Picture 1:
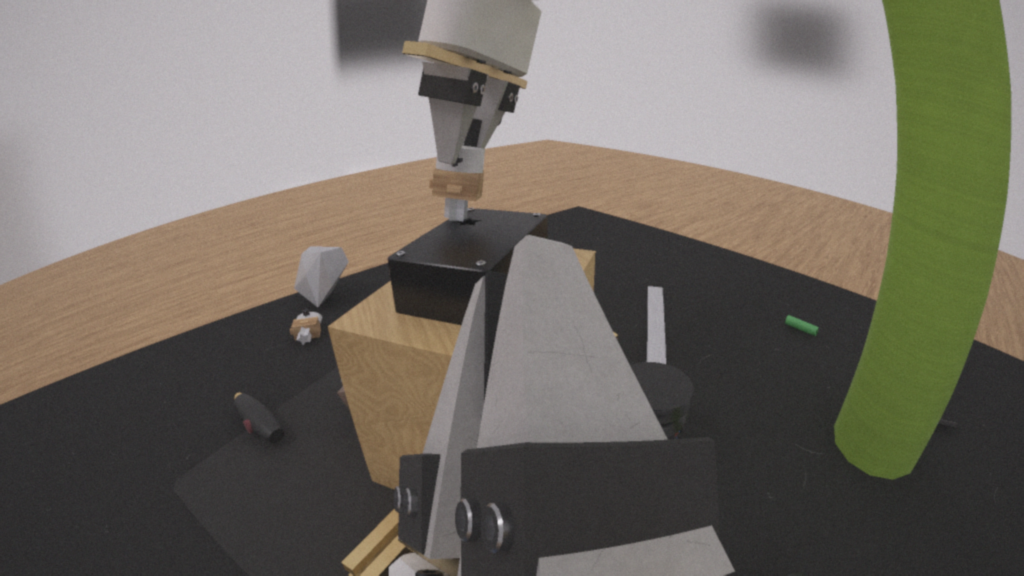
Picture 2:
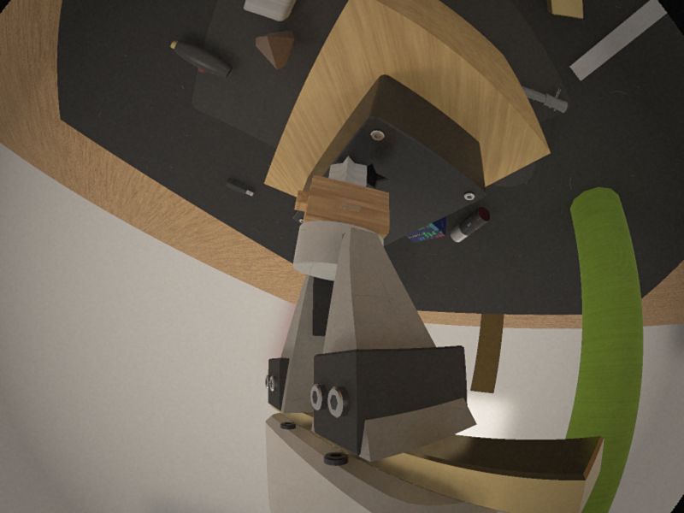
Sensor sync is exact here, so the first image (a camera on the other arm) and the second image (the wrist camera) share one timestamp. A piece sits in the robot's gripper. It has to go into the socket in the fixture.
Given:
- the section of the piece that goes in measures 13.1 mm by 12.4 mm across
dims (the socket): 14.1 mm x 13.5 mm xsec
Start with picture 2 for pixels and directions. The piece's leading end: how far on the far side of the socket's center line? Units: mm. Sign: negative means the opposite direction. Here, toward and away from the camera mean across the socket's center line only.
-3
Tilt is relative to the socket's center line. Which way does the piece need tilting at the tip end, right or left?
Right
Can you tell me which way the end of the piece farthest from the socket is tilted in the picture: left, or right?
Right
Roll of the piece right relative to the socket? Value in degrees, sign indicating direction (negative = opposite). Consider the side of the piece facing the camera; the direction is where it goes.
-12
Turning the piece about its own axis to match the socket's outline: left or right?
Right
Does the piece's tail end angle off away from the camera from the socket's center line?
No
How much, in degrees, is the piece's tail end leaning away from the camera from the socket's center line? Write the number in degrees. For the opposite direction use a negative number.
-3
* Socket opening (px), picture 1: [467, 221]
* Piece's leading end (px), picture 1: [455, 218]
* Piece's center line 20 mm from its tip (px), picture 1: [458, 184]
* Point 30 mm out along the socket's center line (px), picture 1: [464, 169]
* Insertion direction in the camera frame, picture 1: [0.03, 0.90, 0.43]
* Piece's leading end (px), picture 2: [349, 168]
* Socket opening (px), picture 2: [367, 177]
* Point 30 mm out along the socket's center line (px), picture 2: [350, 247]
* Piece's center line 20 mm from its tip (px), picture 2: [344, 213]
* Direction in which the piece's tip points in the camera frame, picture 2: [0.10, -0.92, 0.37]
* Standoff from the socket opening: 1 mm
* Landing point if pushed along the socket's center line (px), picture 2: [349, 166]
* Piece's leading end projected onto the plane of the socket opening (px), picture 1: [455, 220]
